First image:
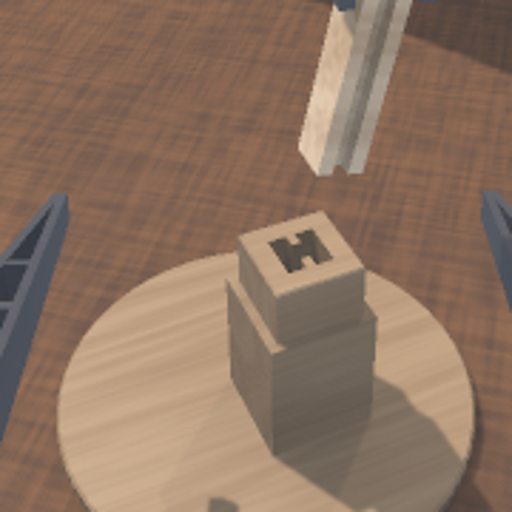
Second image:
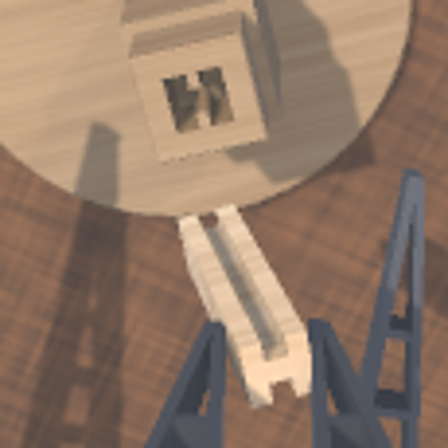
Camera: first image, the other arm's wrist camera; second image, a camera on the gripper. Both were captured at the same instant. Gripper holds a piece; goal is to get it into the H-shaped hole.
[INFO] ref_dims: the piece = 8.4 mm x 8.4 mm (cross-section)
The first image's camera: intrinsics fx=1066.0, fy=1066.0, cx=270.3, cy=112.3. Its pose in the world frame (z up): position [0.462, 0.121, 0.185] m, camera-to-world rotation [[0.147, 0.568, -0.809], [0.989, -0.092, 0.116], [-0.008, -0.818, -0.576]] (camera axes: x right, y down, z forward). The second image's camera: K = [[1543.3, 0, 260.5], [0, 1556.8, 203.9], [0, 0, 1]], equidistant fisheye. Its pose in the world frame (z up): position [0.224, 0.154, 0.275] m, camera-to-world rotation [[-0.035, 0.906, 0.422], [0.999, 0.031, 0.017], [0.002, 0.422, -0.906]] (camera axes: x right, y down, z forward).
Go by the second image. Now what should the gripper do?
Tilt the piece's back end 12° left and 5° to the far side, pivoting on its leading end. Twist it 3° counterclockwise, as seen from its back end. Shift the piece 3.5 mm left and 9.7 mm to the near side. Then guide it straight in.
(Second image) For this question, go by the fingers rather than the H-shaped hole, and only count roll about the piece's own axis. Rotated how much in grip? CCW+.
+10°
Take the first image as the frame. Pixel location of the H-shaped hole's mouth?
[300, 250]
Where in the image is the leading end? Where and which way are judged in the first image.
[329, 160]
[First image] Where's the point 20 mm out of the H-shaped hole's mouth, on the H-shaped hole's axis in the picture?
[301, 168]
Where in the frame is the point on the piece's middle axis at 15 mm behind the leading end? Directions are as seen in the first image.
[350, 83]
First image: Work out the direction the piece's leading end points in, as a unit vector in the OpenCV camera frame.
[-0.20, 0.85, 0.48]
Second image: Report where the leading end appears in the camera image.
[211, 237]
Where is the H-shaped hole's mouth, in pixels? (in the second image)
[198, 100]
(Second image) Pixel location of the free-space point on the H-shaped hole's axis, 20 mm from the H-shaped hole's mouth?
[193, 149]
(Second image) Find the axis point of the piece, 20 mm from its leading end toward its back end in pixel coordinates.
[240, 295]
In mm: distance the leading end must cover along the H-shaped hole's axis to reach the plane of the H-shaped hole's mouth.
28.8 mm
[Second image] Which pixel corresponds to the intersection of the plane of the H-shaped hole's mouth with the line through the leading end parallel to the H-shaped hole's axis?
[216, 158]
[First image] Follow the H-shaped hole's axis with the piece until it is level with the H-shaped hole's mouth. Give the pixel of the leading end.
[326, 284]
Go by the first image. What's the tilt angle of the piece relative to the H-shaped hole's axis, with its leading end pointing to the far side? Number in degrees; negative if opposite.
-6
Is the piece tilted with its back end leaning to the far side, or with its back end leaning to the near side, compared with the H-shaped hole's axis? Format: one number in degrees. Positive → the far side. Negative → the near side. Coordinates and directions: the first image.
6
